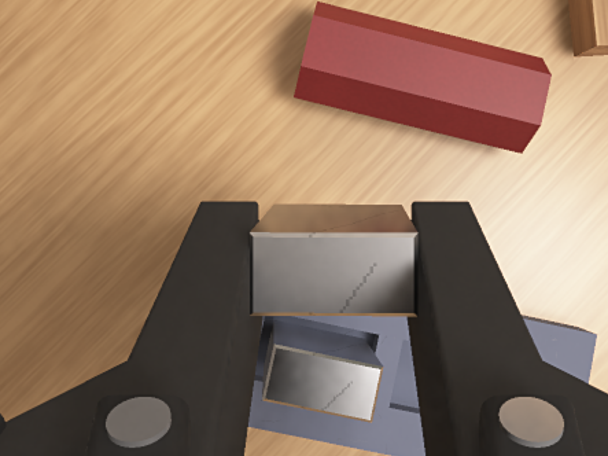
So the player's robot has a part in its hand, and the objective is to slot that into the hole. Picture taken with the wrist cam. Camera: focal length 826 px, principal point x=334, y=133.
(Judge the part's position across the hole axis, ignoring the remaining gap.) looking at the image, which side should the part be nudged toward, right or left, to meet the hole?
right
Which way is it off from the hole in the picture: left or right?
Left
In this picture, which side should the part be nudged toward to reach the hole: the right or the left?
It should be nudged toward the right.
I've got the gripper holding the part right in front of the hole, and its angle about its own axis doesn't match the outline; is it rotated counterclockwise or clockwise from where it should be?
It's rotated 12° counterclockwise from where it should be.
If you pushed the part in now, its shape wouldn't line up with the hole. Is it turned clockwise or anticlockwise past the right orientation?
It's turned anticlockwise past it.
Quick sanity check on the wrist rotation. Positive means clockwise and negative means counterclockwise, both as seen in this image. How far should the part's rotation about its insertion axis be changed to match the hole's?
12°
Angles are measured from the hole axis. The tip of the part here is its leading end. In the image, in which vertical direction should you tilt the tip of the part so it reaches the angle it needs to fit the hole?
Down
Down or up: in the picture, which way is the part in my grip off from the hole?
up
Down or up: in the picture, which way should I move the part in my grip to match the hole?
down
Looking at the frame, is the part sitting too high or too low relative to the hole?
Too high
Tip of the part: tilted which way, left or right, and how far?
5° to the right
